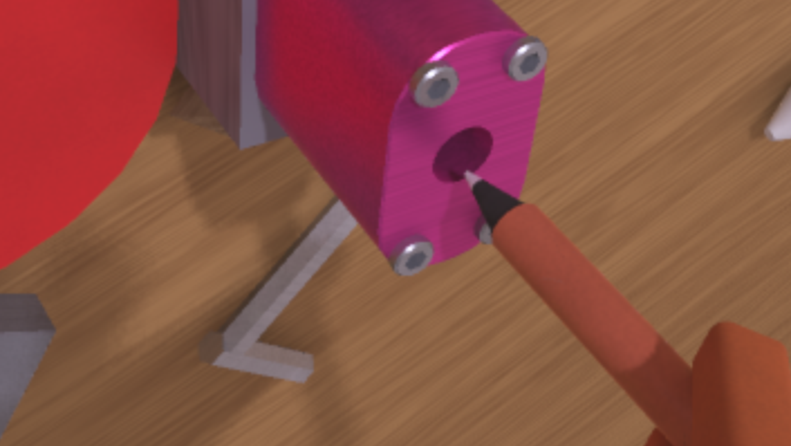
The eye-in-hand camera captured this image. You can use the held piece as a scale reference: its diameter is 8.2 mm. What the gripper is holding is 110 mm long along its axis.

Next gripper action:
Shift the held piece 1.4 mm right. Then guide it straight in.
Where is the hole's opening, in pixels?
x=463, y=155
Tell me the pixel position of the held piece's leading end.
x=466, y=173
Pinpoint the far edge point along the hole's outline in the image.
x=476, y=170
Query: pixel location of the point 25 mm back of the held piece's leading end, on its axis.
x=568, y=282
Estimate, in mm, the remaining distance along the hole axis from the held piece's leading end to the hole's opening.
2.6 mm
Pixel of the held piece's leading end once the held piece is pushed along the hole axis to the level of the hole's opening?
x=457, y=162
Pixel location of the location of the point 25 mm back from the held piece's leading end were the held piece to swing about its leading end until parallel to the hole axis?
x=566, y=284
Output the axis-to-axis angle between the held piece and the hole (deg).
1
